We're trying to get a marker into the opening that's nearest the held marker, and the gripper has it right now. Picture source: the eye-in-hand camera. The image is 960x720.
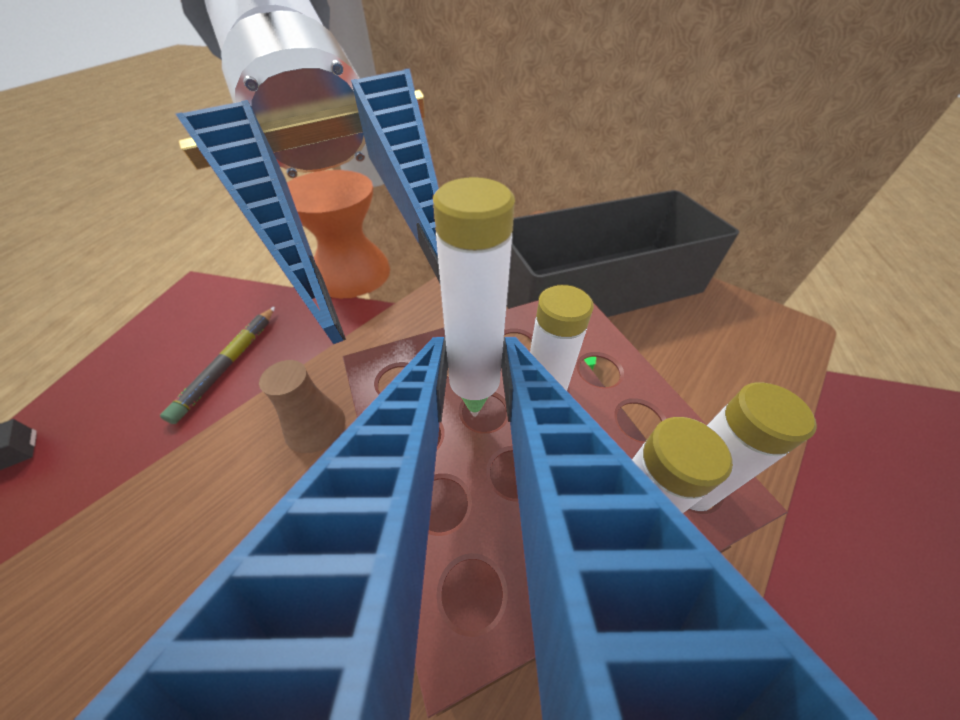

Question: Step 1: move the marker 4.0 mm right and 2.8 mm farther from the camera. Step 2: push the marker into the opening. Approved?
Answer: Yes. It's already straight, so go ahead.
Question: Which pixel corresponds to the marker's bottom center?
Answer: [474, 414]
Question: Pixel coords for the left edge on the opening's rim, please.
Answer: [462, 410]
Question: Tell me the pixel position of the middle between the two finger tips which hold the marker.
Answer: [474, 351]
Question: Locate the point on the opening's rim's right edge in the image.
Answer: [506, 410]
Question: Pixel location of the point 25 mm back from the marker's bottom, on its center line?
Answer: [474, 377]
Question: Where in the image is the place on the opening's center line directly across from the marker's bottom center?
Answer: [484, 408]
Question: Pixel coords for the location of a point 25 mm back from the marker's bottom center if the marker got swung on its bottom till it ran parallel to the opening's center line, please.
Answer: [474, 377]
